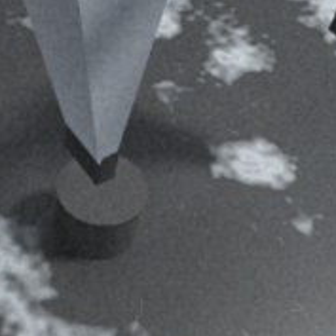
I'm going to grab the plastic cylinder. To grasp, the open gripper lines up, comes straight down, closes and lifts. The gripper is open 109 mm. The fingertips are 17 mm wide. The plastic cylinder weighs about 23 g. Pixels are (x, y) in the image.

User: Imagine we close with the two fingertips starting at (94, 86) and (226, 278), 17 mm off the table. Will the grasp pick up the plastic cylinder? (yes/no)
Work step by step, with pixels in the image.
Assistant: Way in: clear.
The fingers overlap it by 7 mm from their tips.
They only catch its edge, so the first finger pushes it aside.
Answer: no
